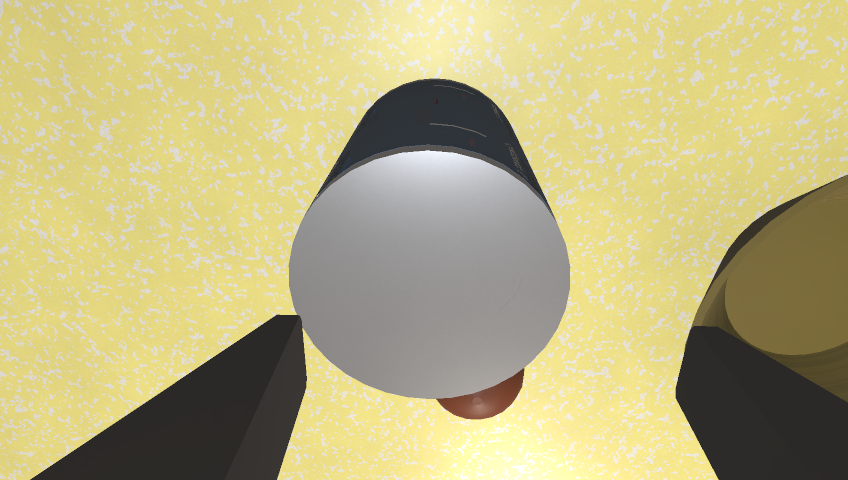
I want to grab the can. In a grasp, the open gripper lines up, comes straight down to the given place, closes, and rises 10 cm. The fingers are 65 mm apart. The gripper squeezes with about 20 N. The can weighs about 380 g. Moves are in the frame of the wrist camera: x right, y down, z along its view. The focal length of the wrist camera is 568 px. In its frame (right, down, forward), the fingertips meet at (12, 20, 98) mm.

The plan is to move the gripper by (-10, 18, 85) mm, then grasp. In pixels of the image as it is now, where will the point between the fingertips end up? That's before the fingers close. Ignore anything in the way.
(429, 357)

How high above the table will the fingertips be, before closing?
90 mm

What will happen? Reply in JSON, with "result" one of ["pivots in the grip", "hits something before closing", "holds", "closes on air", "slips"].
{"result": "slips"}
